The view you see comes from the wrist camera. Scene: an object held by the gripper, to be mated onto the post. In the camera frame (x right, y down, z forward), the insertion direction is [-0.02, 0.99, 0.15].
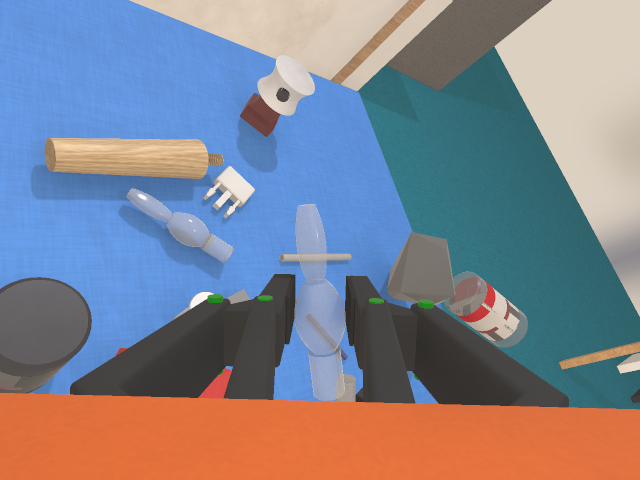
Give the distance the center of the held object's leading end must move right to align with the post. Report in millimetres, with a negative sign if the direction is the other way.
+7

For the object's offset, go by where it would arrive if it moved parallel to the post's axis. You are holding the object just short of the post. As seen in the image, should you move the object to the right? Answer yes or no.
Yes

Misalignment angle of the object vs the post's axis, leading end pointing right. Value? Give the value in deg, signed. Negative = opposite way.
+8

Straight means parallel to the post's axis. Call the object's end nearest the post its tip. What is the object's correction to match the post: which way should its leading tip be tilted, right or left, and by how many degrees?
Left, 8 degrees

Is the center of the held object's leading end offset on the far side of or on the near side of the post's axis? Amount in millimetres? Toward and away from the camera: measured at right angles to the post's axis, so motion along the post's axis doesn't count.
near side, 16 mm

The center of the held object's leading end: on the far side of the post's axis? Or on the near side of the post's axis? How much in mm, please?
near side, 16 mm

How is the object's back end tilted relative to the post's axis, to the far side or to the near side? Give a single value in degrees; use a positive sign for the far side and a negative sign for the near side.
-1

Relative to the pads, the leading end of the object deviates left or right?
right
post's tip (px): (346, 378)
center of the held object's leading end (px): (329, 392)
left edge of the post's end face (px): (336, 378)
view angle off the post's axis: 64°
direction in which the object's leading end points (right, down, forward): [0.12, 0.98, 0.16]
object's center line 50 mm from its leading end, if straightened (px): (332, 277)
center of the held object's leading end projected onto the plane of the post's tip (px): (329, 395)
